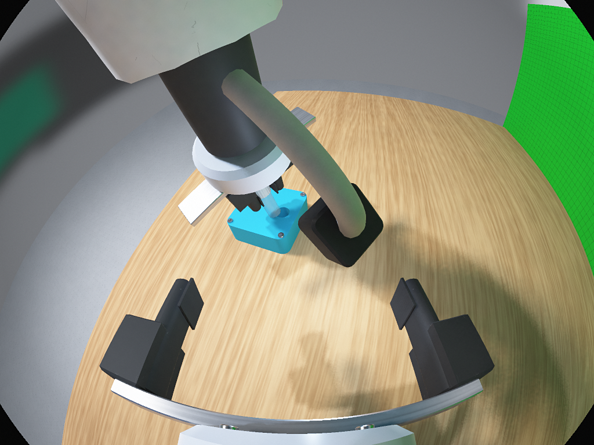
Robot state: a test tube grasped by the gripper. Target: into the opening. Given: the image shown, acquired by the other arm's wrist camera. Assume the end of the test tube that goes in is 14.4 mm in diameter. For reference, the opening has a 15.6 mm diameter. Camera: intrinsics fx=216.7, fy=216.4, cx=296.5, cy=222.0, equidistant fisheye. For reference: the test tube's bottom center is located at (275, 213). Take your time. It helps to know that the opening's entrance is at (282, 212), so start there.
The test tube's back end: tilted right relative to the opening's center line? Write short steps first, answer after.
Bottom at (275, 213)
30 mm back along its center line: (262, 192)
If it were straight, that would be at (270, 193)
The difference has a component of 7.1 px left
At about 1.0 px/mm, that's 7.1 / 1.0 = 7.1 mm
Its back end leans asin(7.1 / 30) = 14° that way, so its bottom points right
=> no

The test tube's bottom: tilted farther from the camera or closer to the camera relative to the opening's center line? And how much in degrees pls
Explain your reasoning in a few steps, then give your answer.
Bottom at (275, 213)
30 mm back along its center line: (262, 192)
If it were straight, that would be at (270, 193)
The difference has a component of 2.7 px farther from the camera
At about 0.65 px/mm, that's 2.7 / 0.65 = 4.2 mm
Its back end leans asin(4.2 / 30) = 8° that way, so its bottom points closer to the camera
=> 8° closer
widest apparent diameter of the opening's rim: 14 px
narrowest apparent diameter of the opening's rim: 10 px
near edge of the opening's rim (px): (283, 217)
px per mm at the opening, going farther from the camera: 0.7
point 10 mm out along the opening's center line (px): (281, 205)
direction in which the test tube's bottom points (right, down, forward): [0.35, 0.66, 0.66]
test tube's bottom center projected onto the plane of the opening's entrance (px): (275, 215)
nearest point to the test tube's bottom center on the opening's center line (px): (282, 210)
